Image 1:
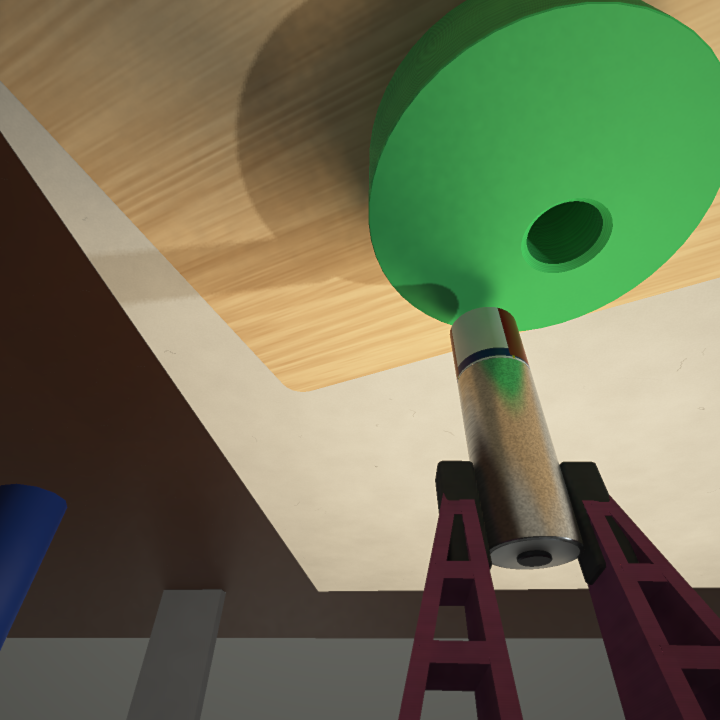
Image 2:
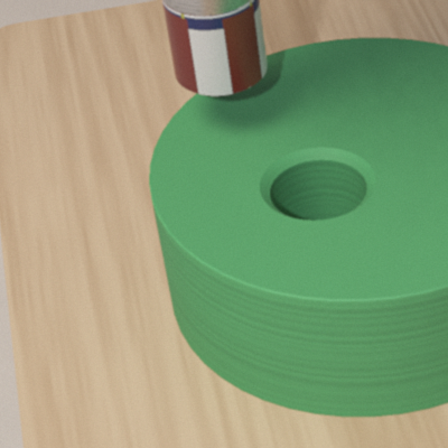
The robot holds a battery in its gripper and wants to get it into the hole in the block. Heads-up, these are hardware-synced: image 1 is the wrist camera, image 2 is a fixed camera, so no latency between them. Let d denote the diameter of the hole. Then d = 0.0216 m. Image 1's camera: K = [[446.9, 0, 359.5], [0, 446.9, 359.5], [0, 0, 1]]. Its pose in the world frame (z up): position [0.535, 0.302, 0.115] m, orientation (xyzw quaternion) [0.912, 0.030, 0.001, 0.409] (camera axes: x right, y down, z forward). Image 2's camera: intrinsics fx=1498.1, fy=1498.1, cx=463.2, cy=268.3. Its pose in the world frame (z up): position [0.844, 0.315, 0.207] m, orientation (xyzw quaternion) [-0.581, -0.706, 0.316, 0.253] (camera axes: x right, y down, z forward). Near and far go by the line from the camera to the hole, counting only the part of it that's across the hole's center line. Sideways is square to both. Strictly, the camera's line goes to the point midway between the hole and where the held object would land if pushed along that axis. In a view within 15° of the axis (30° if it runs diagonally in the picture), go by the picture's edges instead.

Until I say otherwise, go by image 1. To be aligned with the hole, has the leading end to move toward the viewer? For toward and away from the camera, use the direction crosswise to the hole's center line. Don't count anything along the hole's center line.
Yes
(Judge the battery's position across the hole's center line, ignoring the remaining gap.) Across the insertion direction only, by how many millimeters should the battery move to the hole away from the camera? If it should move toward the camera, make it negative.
-12.7 mm
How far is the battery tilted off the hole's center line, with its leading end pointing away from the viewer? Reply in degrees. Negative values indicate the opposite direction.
0
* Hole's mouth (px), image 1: (565, 238)
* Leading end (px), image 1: (482, 330)
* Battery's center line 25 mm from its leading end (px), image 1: (496, 391)
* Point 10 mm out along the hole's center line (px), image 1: (575, 258)
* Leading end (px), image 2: (221, 70)
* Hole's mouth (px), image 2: (317, 182)
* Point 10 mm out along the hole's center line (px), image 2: (314, 146)
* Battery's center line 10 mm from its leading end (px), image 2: (215, 32)
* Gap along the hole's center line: 13.0 mm
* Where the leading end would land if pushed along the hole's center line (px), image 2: (227, 116)
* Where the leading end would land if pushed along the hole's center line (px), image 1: (476, 303)
